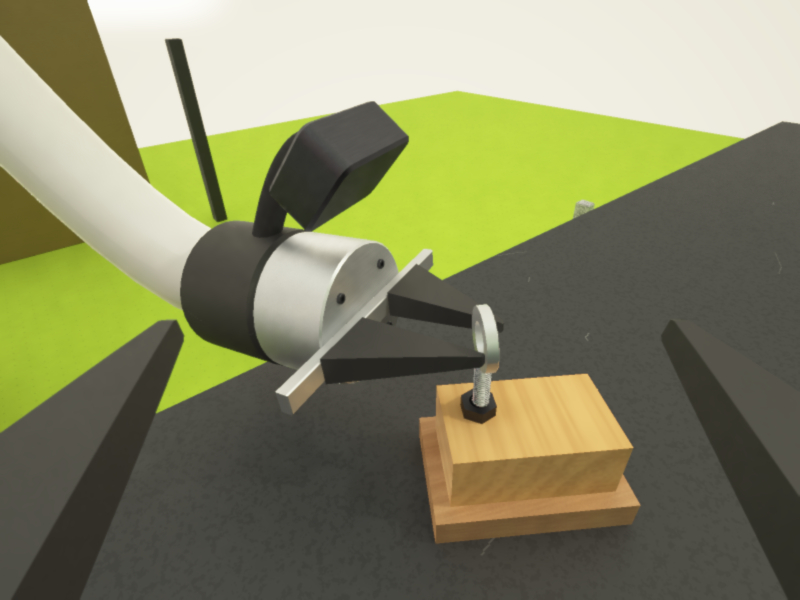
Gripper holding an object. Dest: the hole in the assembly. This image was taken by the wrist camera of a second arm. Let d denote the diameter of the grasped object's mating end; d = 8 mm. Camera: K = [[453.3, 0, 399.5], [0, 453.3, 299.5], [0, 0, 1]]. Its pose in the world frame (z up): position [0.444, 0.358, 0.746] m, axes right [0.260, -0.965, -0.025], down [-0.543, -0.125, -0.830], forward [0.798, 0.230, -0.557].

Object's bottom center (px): [480, 400]
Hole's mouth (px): [478, 400]
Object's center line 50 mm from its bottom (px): [486, 320]
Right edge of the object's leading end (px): [489, 401]
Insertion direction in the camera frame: [0.02, 0.83, 0.56]
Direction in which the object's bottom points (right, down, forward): [0.07, 0.78, 0.62]
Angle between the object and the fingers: 94.4°
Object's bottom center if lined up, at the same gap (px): [478, 398]
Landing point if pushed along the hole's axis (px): [480, 402]
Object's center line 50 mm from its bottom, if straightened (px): [490, 314]
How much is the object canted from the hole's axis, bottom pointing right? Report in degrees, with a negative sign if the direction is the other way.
1.5
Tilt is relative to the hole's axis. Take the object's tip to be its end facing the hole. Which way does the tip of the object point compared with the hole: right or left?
Right
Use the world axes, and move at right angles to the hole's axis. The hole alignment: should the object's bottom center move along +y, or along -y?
+y
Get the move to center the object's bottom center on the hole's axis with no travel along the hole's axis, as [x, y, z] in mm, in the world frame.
[0.9, 1.1, 0.0]
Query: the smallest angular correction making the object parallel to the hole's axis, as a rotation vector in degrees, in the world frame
[1, 5, 0]
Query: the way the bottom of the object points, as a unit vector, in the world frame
[0.09, -0.02, -1.00]
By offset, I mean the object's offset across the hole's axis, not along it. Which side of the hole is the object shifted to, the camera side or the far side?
The camera side, 1 mm.
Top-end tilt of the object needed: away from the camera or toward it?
The top end needs tilting 5.0° away from the camera.
